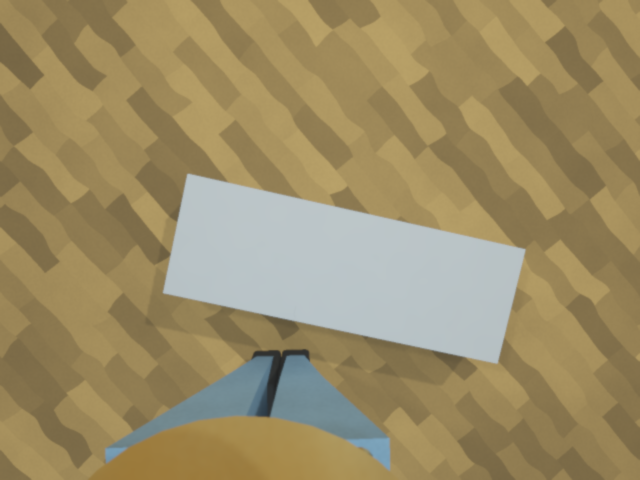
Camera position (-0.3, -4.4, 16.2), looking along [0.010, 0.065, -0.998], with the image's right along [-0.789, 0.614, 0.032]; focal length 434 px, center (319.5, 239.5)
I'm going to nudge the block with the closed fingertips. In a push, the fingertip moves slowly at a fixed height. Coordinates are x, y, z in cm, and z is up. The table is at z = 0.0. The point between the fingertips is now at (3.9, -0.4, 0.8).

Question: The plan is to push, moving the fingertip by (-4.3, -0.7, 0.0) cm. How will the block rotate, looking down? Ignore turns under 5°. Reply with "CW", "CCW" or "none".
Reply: CCW

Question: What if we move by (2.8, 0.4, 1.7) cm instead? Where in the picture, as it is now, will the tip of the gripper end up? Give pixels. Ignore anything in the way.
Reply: (219, 454)

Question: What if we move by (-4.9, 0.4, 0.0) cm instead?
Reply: (395, 297)

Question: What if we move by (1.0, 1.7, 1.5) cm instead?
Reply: (287, 445)
